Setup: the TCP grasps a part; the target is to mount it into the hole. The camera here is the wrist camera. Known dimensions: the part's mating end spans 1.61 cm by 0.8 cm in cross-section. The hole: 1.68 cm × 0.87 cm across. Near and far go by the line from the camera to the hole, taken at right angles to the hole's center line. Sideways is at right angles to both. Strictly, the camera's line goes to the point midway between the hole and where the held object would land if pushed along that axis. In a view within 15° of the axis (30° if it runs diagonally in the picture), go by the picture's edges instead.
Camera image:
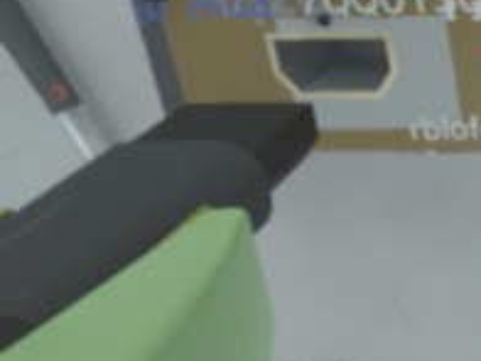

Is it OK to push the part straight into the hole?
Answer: Yes. It's lined up and straight, so push it straight in.

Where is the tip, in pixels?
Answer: (257, 130)

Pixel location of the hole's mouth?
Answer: (334, 65)

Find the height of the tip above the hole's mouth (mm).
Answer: 23 mm

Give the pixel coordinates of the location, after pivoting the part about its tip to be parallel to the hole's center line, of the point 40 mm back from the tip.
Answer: (32, 317)

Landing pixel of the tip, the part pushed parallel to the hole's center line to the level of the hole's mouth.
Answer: (334, 65)
